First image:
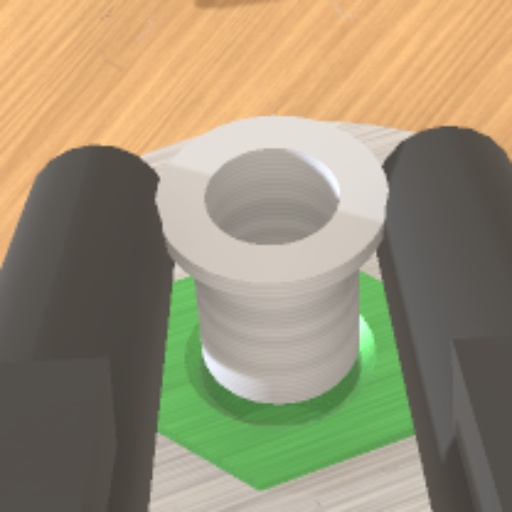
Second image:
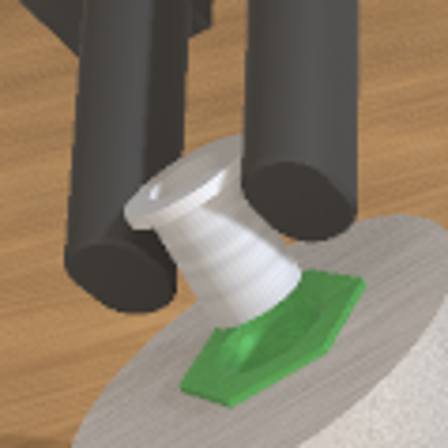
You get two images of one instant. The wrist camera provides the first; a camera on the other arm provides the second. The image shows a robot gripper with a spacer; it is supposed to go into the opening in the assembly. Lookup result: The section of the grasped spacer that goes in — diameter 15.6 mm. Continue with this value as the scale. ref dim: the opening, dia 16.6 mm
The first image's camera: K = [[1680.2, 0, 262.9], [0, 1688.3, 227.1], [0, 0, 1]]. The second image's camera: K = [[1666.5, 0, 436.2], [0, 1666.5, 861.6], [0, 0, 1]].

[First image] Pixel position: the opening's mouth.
(280, 353)
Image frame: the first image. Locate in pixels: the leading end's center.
(280, 340)
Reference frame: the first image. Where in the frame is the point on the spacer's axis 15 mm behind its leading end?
(274, 236)
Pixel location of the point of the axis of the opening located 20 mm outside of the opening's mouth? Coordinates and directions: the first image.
(272, 207)
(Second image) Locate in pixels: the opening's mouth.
(269, 332)
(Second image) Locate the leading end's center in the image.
(257, 298)
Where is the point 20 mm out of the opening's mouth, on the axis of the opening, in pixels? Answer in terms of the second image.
(196, 219)
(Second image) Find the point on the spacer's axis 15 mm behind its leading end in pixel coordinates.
(204, 209)
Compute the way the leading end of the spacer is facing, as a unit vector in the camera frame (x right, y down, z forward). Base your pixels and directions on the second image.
[0.45, 0.67, 0.59]
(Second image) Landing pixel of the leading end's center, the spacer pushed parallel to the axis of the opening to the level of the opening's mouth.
(273, 323)
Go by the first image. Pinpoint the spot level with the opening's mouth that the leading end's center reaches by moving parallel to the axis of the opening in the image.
(282, 372)
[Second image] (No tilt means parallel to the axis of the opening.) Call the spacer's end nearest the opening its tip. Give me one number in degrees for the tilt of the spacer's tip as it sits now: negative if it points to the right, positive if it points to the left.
+2°
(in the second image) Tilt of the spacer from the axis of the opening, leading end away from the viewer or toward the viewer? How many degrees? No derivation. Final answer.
3° toward
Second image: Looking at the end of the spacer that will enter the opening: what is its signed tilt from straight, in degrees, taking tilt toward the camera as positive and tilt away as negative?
3°
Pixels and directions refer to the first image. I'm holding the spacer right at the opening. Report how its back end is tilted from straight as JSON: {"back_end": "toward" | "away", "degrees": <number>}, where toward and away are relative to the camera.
{"back_end": "toward", "degrees": 4}
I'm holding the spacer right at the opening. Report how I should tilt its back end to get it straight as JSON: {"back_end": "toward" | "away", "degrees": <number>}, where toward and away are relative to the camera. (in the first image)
{"back_end": "away", "degrees": 4}
